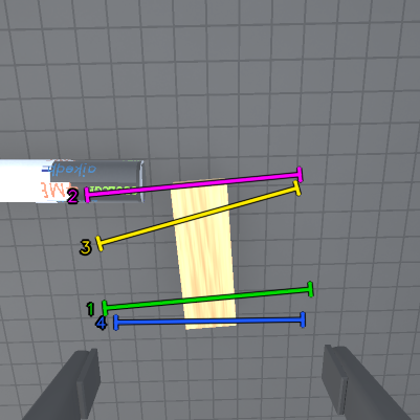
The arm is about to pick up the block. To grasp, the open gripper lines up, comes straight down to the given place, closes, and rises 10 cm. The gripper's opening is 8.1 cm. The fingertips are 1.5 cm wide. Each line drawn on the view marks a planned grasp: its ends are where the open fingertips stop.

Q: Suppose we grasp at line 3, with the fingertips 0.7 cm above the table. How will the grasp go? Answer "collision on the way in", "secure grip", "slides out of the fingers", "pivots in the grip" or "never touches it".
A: secure grip
